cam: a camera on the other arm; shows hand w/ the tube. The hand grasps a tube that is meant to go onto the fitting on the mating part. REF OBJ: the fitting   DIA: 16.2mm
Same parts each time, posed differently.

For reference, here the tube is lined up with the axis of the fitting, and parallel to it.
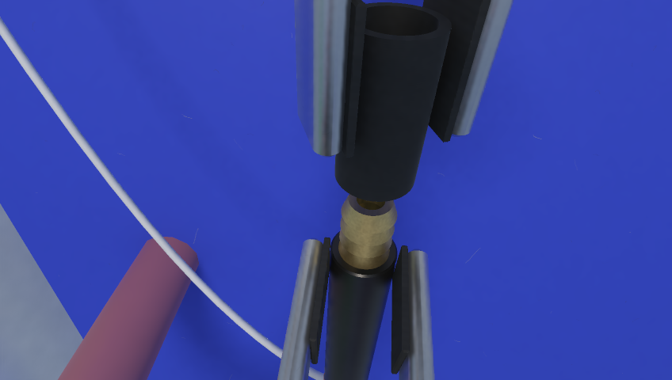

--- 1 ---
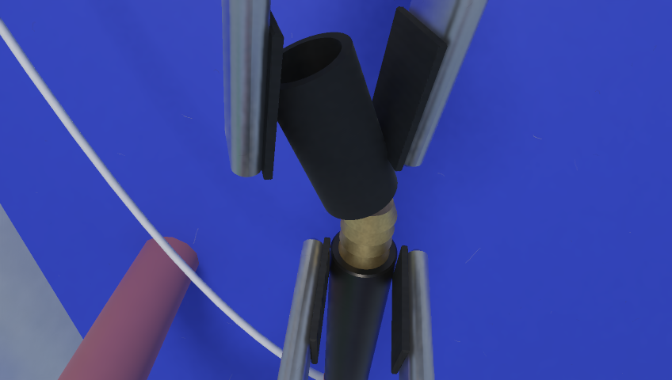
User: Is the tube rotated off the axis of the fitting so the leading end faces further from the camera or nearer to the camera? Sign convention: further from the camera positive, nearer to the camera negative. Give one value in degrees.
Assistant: +5.2
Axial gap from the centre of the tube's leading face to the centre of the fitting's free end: 4 mm
